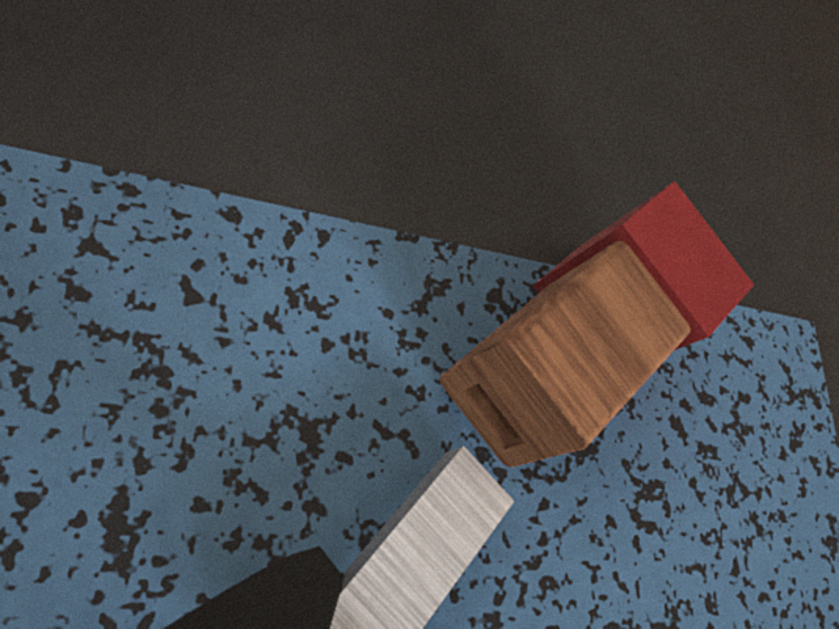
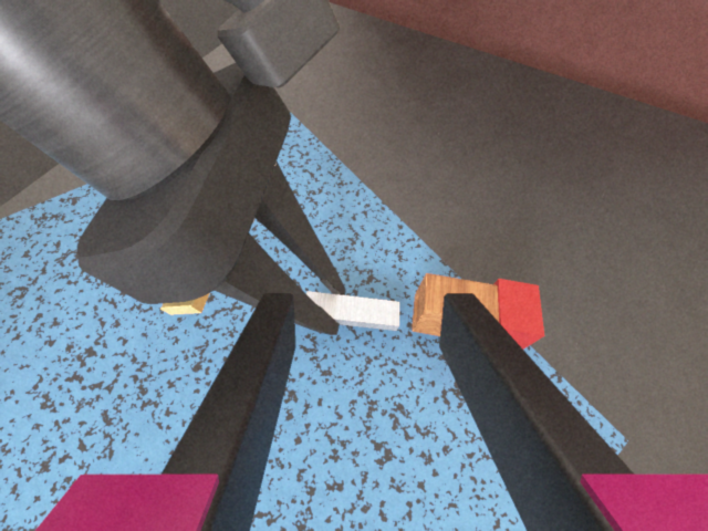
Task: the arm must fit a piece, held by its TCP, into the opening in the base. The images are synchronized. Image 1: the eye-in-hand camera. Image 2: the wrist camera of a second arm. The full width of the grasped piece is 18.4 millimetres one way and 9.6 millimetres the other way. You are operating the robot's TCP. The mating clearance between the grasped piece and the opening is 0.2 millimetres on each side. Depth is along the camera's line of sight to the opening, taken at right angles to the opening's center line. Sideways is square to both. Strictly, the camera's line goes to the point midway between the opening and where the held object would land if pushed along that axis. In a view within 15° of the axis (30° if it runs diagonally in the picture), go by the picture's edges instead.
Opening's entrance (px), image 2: [416, 307]
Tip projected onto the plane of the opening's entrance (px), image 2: [415, 319]
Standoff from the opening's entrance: 12.5 mm
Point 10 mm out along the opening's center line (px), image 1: [466, 441]
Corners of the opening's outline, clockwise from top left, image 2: [418, 293], [417, 316], [413, 322], [415, 299]

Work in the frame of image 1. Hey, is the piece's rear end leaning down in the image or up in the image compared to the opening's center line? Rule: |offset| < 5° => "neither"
Down
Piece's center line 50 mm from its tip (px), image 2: [328, 308]
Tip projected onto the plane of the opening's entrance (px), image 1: [510, 445]
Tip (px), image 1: [479, 476]
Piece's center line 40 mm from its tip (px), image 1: [375, 609]

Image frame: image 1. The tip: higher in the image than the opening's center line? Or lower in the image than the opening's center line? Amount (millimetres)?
Lower, 8.3 mm

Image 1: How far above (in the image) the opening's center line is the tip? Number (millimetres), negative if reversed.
-8.3
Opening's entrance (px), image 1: [492, 417]

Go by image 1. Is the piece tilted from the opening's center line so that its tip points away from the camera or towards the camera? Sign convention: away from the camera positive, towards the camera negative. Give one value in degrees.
+1.9
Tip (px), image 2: [397, 316]

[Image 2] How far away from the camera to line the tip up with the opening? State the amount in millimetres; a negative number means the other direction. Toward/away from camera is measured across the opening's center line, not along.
+2.5

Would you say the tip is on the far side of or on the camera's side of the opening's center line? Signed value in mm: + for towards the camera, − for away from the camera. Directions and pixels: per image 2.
+2.5
